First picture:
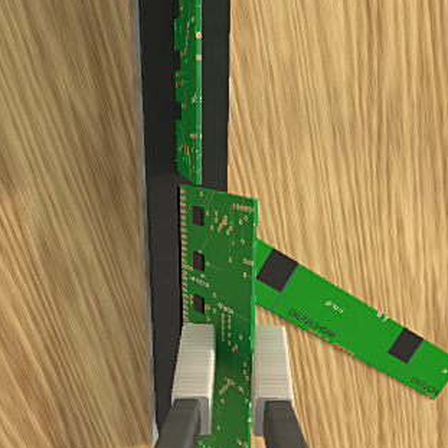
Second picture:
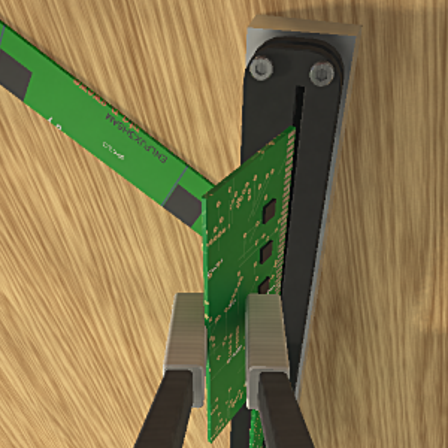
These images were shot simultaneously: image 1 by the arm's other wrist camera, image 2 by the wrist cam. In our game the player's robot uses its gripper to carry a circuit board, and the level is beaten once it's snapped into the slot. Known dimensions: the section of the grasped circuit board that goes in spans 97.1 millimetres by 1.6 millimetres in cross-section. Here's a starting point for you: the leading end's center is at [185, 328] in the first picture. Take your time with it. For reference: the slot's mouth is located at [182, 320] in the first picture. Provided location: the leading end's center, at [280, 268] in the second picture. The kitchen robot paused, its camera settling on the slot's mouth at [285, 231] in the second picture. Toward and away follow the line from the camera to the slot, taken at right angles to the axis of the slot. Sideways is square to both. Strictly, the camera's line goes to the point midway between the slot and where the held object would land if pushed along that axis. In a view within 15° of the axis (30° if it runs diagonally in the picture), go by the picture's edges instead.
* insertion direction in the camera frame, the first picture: [-0.19, -0.41, 0.89]
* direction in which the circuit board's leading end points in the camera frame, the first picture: [-0.49, -0.35, 0.80]
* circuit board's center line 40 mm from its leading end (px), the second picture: [210, 342]
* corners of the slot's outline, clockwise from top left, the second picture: [296, 93], [304, 93], [277, 330], [272, 329]
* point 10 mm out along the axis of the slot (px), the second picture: [279, 248]
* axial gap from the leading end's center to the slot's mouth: 16.4 mm
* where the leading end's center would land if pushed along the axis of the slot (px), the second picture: [289, 239]
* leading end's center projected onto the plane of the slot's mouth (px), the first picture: [178, 312]
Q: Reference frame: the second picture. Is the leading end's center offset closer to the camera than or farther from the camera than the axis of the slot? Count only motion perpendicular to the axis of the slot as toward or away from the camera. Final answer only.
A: farther
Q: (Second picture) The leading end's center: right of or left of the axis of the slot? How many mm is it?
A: right, 2.2 mm
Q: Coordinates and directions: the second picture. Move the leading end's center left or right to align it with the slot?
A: left
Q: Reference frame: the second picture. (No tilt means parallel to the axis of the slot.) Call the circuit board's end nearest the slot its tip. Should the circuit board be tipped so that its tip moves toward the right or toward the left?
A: Its tip should move toward the left.
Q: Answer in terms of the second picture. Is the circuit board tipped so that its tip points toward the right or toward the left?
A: Its tip points toward the right.
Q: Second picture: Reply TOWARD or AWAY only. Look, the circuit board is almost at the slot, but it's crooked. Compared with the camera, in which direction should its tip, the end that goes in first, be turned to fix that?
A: AWAY
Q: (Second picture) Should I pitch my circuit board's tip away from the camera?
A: Yes.
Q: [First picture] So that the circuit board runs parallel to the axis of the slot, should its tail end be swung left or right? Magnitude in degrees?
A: left, 17.6 deg
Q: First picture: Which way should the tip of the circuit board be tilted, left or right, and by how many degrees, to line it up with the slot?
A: Right, 17.6 degrees
